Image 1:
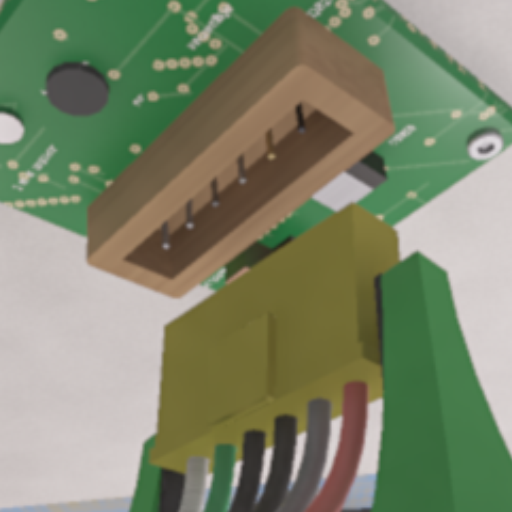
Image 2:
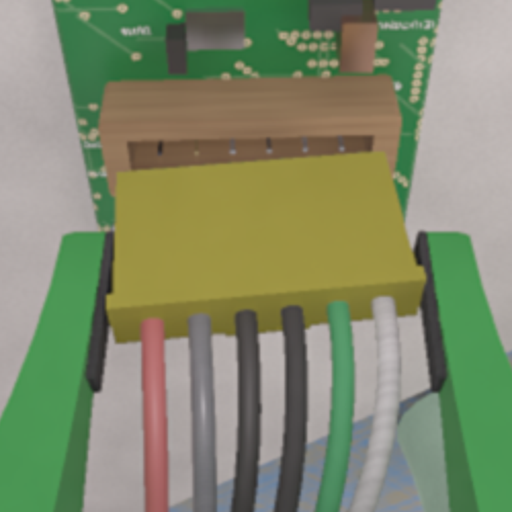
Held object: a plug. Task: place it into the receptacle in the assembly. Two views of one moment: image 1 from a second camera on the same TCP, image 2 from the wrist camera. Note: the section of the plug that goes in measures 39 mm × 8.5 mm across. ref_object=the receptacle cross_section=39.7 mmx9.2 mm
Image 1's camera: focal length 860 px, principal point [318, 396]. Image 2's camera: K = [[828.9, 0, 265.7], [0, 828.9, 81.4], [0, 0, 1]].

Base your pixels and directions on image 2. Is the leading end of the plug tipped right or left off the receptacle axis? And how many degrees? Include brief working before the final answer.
Leading end at [252, 178]
20 mm back along its center line: [266, 297]
If it were straight, that would be at [256, 292]
The difference has a component of 10.5 px right
At about 7.64 px/mm, that's 10.5 / 7.64 = 1.4 mm
Its rear end leans asin(1.4 / 20) = 4° that way, so its leading end points left
Answer: Left, 4 degrees
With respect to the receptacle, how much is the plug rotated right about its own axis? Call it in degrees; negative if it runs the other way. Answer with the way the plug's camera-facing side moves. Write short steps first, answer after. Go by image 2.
Across its leading end, its midline runs from [120, 189] to [381, 168]
Matched to the receptacle, that would run from [120, 189] to [381, 168]
So it's rolled about 0°
Answer: 0
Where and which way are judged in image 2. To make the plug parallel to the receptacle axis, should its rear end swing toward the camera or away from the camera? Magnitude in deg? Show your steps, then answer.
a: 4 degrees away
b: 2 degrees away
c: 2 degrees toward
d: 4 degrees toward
If it were straight, the plug would be seen about 47° from end-on
It's seen about 51° from end-on
Its rear end leans 51 - 47 = 4° away from the camera, so its leading end points toward the camera
Answer: d
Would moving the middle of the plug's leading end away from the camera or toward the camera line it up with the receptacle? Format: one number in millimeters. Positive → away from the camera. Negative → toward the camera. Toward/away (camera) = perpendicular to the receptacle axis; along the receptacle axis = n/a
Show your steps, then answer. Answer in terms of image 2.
Image 2: leading end at [252, 178], receptacle at [251, 157]
Image 1: leading end at [271, 280], receptacle at [229, 201]
Let g be the gap along the axis, d the offset away from image 2's camera, and s the offset to the right in image 2
s ≈ 0.1 mm
In image 2 it looks 3.1 mm out along the axis: 0.72 g + 0.7 d = 3.1
In image 1 it looks 11.0 mm out along the axis: 0.77 g - 0.42 d + 0.48 s = 11.0
Solving: g = 10.7 mm, d = -6.5 mm
Answer: 6.5
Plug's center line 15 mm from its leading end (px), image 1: [270, 376]
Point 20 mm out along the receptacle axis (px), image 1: [239, 323]
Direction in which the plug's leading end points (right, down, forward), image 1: [-0.02, -0.89, 0.45]
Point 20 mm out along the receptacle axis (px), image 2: [254, 257]
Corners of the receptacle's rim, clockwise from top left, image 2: [126, 141], [374, 134], [369, 173], [132, 180]
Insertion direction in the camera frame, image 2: [-0.04, -0.65, 0.76]
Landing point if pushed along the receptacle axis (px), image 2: [250, 128]
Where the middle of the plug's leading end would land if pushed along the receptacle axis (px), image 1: [265, 219]
